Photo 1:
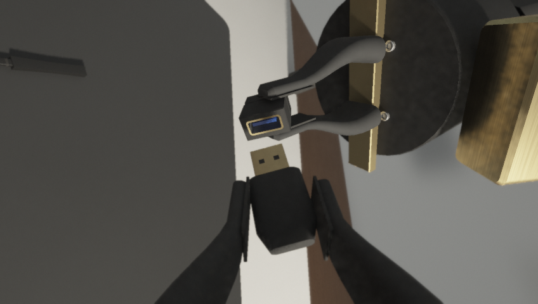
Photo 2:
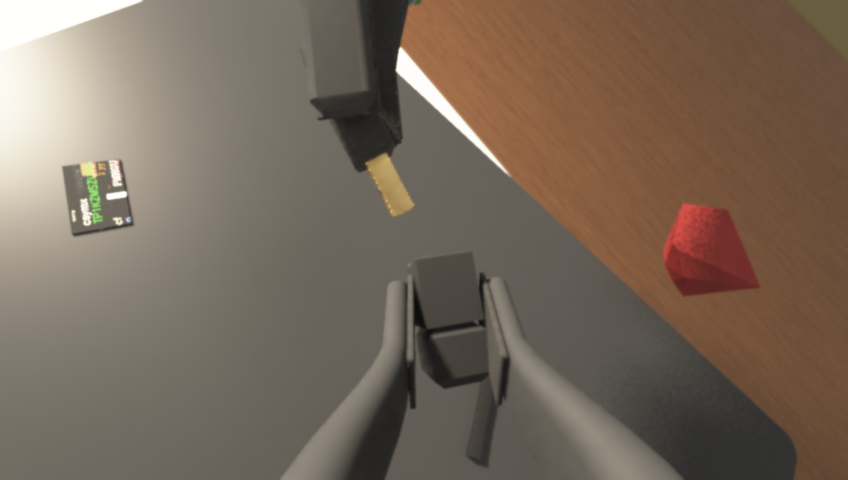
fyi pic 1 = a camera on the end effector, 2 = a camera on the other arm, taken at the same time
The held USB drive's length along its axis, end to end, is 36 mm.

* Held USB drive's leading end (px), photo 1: (266, 150)
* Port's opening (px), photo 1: (264, 125)
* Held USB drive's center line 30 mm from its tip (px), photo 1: (287, 228)
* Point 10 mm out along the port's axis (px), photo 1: (262, 138)
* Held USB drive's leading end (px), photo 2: (402, 212)
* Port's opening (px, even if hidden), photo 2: (434, 259)
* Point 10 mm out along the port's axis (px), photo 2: (427, 212)
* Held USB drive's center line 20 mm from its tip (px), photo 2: (356, 125)
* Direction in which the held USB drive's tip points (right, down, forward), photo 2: [0.46, 0.88, 0.11]
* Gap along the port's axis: 10.6 mm
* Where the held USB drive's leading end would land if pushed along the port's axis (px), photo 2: (410, 262)
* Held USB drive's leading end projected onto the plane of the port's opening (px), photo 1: (269, 136)

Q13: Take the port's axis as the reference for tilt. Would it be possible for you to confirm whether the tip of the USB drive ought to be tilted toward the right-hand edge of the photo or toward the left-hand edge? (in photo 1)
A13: It ought to be tilted toward the right-hand edge.

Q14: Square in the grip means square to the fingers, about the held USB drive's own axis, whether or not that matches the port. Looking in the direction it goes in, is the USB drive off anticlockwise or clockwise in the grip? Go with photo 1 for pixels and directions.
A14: anticlockwise

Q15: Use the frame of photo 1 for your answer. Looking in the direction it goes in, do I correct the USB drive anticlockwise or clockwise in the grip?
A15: clockwise

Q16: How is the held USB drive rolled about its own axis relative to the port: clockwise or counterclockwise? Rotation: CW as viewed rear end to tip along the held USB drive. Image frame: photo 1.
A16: Clockwise

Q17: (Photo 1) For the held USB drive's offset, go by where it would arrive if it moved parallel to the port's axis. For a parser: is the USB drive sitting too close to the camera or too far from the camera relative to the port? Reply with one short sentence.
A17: It is too far from the camera.

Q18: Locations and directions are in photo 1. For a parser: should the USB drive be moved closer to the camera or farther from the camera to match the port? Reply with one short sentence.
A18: It should be moved closer to the camera.

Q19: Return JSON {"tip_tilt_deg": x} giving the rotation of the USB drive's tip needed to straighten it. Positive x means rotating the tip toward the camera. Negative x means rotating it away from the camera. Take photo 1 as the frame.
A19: {"tip_tilt_deg": -15}

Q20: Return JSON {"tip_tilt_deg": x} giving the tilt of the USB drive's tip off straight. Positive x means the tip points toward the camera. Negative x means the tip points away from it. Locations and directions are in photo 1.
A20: {"tip_tilt_deg": 15}

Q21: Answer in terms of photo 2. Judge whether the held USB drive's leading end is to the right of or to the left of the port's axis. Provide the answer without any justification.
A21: Left

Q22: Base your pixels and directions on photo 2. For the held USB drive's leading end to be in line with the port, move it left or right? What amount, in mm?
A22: Right, 5.0 mm

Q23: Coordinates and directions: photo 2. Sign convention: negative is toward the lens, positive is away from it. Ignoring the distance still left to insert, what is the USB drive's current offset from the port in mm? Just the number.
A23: -1.1

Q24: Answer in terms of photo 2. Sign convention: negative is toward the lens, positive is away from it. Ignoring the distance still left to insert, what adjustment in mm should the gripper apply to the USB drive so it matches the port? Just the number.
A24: 1.1
